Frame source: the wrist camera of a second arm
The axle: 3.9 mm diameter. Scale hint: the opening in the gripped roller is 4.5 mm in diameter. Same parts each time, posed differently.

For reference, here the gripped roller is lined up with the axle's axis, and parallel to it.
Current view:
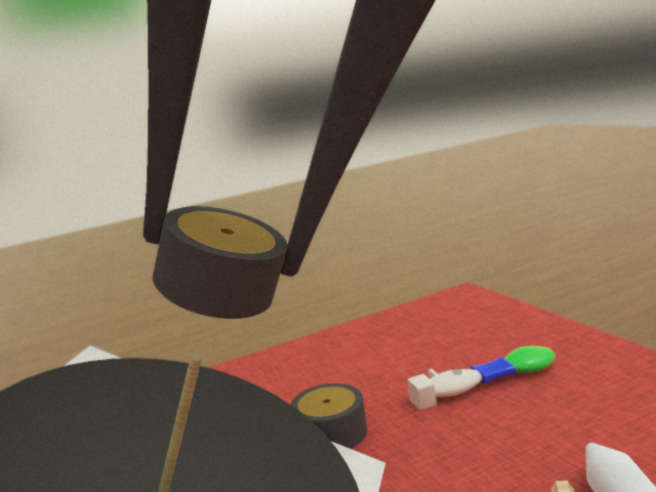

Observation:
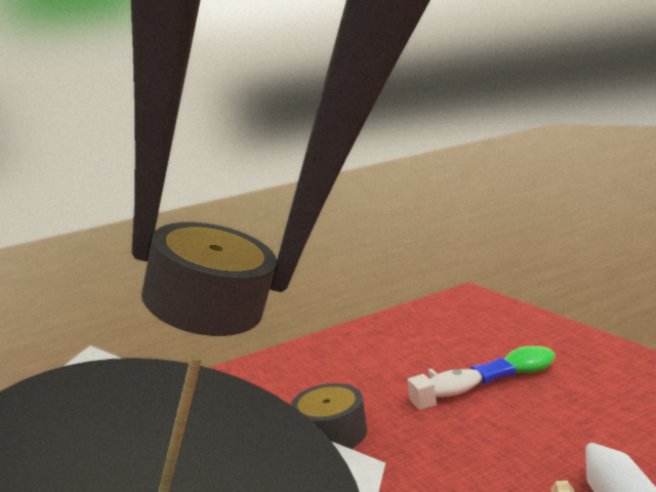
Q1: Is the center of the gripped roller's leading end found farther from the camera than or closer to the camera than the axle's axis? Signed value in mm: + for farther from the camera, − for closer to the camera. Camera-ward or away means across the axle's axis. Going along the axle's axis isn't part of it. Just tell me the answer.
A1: -2
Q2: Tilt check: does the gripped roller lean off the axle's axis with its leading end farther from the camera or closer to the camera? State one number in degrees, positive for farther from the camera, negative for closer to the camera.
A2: 0.1
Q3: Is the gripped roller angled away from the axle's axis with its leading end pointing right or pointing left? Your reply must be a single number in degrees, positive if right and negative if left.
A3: 0.5
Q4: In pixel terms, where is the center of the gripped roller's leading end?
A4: (202, 304)
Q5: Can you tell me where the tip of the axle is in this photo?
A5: (196, 357)
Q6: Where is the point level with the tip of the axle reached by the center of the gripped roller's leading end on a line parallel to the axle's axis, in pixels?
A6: (189, 359)

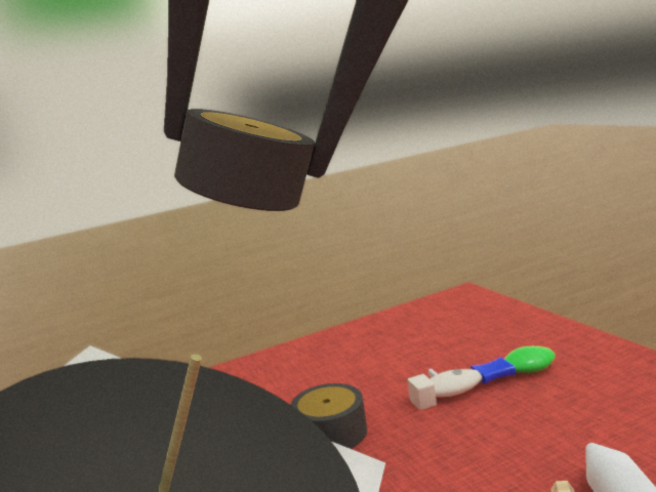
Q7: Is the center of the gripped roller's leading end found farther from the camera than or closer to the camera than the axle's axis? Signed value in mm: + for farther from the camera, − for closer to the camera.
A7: 2
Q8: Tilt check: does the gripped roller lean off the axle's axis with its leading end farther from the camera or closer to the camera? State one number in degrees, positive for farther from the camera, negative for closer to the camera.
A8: -4.6
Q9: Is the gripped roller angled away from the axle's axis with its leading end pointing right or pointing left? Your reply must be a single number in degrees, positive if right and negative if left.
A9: 1.1
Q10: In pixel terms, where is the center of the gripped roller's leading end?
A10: (237, 190)
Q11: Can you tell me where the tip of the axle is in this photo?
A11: (196, 357)
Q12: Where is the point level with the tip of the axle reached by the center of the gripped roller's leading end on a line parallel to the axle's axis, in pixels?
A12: (197, 353)

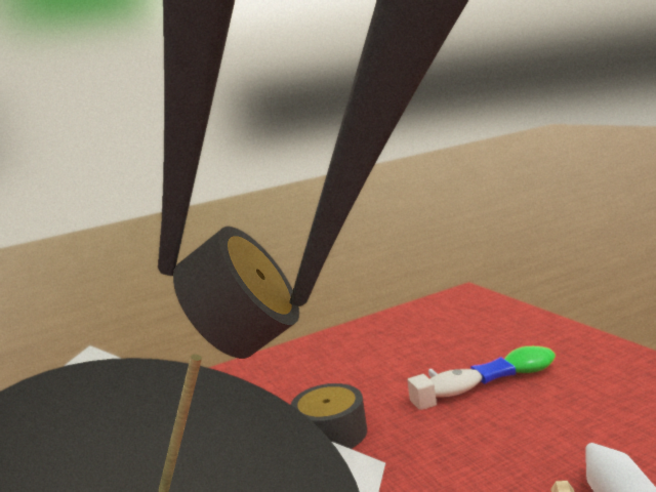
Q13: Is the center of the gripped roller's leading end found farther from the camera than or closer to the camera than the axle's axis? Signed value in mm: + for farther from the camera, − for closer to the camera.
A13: 3
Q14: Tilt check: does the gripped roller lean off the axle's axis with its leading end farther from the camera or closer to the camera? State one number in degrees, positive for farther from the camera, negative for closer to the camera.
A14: 3.4
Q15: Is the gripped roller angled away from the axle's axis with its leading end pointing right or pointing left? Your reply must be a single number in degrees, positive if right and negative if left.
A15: -34.5
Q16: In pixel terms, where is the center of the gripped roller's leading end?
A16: (214, 309)
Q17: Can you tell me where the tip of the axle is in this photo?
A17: (196, 357)
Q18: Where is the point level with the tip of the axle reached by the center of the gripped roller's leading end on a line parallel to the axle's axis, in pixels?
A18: (203, 354)

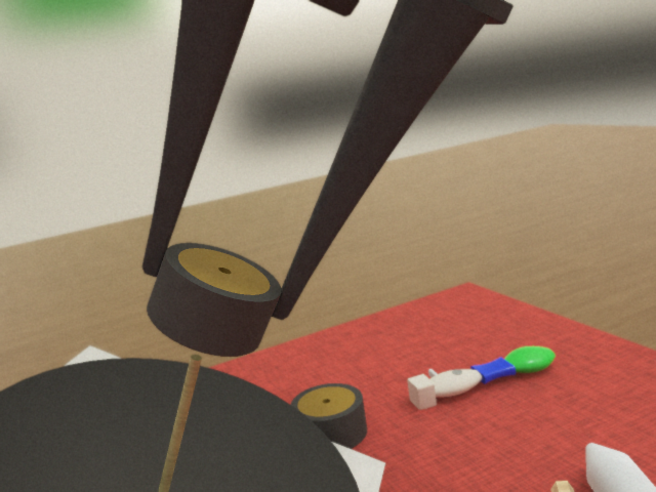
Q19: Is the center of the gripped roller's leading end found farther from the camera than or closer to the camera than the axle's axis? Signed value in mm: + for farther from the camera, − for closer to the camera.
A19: 0
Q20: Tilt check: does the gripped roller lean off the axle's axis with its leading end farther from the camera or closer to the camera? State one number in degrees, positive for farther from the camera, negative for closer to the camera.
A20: -3.5
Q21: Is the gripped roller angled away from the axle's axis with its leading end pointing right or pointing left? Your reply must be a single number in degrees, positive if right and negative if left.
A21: -6.4
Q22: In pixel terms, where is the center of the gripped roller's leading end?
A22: (204, 324)
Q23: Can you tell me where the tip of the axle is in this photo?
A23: (196, 357)
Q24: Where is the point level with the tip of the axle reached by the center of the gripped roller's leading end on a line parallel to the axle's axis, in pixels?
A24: (196, 357)

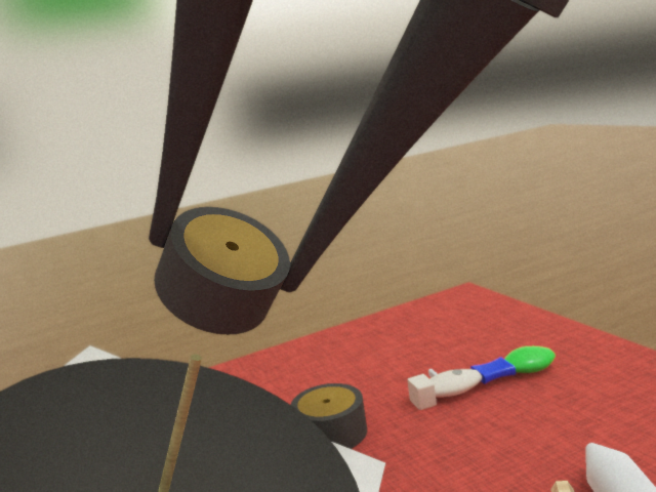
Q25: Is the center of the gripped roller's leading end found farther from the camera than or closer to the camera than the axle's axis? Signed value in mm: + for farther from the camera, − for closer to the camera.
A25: 4
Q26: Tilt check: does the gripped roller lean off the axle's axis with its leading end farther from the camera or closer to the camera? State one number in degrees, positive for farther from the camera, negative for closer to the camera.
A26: 14.1
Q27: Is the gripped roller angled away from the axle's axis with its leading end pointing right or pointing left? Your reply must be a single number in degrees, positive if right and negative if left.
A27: -7.3
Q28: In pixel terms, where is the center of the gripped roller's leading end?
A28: (212, 291)
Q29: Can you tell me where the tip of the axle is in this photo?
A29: (196, 357)
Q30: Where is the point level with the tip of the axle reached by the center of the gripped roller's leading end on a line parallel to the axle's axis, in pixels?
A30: (197, 351)

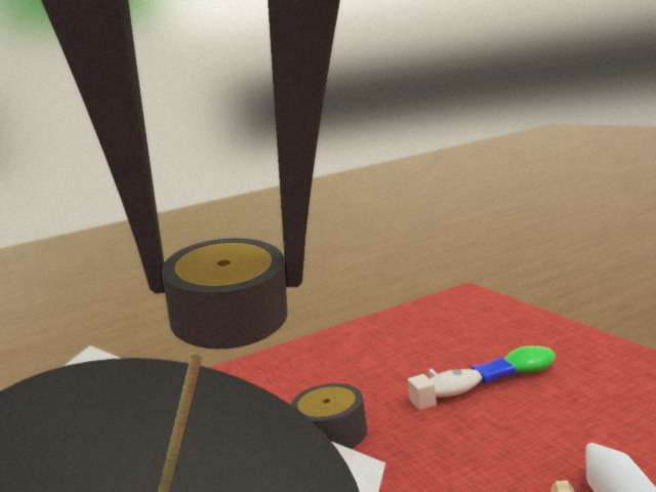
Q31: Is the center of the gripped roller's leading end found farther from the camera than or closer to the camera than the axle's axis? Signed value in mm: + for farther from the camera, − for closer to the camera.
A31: 3
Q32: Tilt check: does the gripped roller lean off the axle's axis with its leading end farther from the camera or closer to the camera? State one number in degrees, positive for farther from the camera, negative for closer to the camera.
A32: 3.2
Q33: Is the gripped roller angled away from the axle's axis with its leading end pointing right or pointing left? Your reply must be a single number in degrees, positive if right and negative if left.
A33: 17.7
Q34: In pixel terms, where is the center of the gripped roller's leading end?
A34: (229, 317)
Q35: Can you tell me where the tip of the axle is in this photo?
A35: (196, 357)
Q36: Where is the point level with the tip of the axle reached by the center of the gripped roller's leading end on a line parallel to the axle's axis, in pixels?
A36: (219, 357)

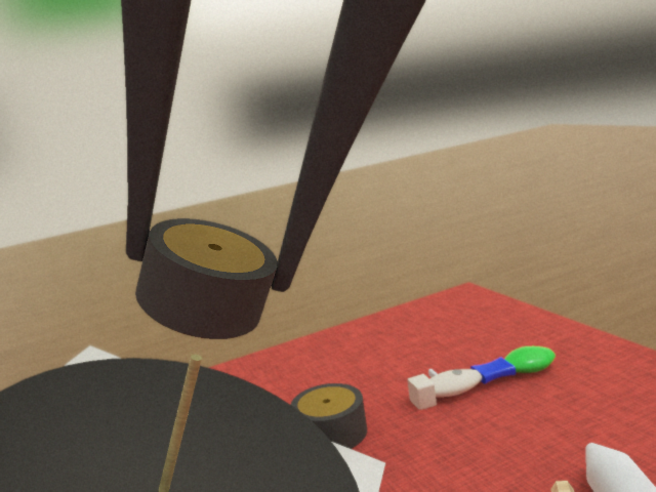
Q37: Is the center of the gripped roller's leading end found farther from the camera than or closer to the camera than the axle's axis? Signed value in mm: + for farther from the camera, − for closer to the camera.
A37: -9
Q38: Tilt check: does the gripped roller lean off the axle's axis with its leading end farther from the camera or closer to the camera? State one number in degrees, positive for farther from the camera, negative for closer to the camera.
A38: 0.6
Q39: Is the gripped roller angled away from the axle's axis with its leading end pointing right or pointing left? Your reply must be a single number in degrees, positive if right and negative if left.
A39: -1.9
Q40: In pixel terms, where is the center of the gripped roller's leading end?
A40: (198, 305)
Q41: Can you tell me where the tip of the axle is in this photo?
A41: (196, 357)
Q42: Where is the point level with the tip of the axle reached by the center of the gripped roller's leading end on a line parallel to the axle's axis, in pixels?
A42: (183, 370)
